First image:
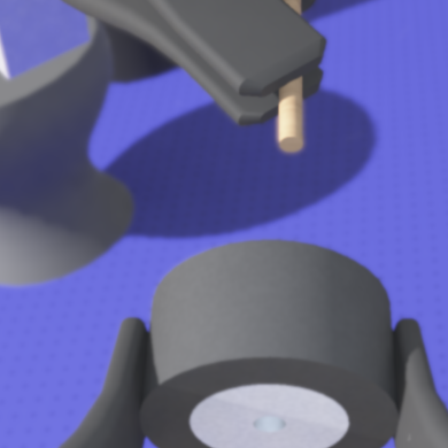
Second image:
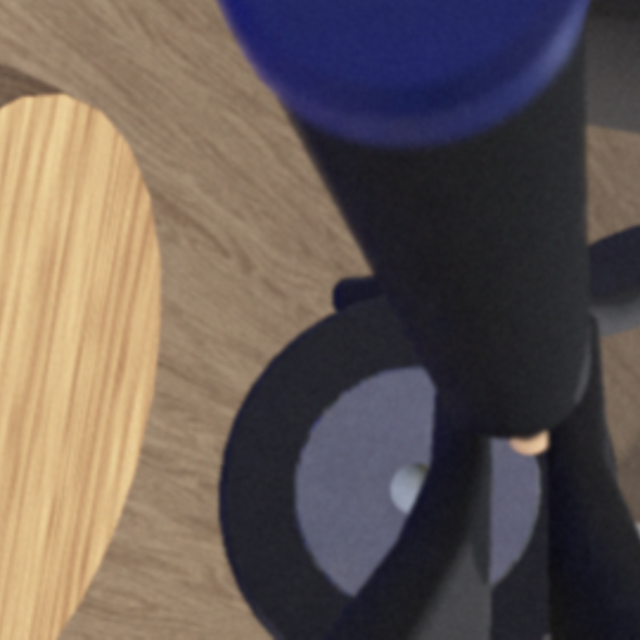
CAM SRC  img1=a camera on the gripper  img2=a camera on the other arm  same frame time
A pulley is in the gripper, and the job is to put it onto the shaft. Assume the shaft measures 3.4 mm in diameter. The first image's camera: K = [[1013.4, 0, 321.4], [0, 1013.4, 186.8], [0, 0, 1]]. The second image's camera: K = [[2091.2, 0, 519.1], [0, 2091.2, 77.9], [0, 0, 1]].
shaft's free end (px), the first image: (291, 144)
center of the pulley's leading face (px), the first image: (272, 307)
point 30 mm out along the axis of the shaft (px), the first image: (292, 324)
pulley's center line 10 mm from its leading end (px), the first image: (270, 371)
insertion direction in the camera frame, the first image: [-0.02, -0.77, 0.63]
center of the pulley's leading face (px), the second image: (416, 489)
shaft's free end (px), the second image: (528, 429)
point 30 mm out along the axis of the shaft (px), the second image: (539, 471)
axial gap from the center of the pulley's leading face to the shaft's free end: 21.4 mm
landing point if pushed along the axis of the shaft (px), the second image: (391, 461)
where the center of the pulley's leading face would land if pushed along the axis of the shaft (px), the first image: (273, 187)
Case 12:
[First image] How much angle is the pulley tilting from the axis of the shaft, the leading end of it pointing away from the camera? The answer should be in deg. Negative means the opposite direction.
1.0
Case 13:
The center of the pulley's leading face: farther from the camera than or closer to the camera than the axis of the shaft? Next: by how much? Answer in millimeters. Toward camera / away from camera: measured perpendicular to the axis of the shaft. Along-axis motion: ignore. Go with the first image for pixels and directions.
9.6 mm farther
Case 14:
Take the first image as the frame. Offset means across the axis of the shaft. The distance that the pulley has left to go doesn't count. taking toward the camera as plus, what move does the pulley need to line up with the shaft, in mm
+9.6 mm
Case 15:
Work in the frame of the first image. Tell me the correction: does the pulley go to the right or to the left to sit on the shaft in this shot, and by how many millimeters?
To the right, 2.6 millimeters
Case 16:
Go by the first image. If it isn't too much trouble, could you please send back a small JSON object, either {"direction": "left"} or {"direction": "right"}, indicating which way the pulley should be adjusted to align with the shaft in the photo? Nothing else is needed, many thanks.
{"direction": "right"}
